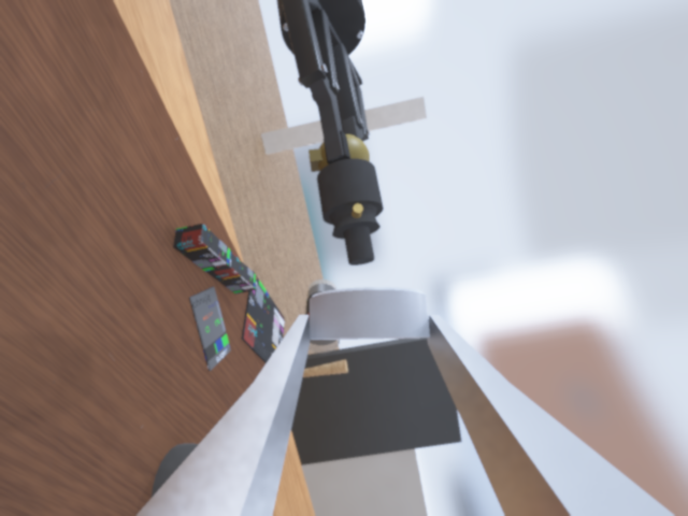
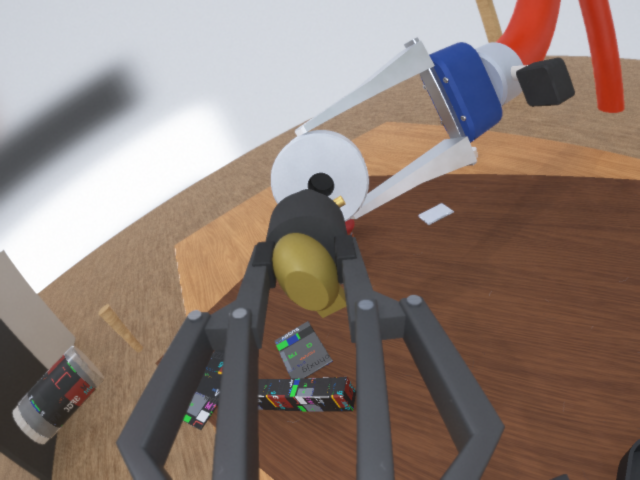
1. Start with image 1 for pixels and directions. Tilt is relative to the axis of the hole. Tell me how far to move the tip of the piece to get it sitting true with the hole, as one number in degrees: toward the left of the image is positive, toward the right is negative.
8°
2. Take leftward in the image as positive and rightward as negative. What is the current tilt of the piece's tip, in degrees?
-8°
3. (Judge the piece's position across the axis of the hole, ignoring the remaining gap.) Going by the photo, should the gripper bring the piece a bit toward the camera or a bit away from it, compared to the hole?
A bit toward the camera, 7.4 mm.
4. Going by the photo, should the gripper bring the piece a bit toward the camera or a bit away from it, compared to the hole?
A bit toward the camera, 7.4 mm.
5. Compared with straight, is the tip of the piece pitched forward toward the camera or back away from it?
The tip is pitched back away from the camera.
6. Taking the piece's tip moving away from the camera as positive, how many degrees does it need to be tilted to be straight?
-2°
